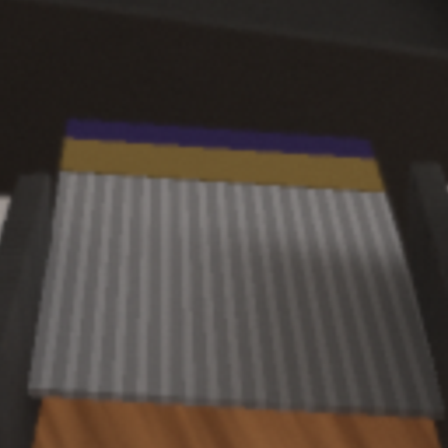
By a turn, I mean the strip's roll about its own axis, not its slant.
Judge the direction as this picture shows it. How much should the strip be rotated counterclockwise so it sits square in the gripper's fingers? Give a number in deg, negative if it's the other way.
6
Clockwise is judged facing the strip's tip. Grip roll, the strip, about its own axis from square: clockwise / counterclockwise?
Counterclockwise
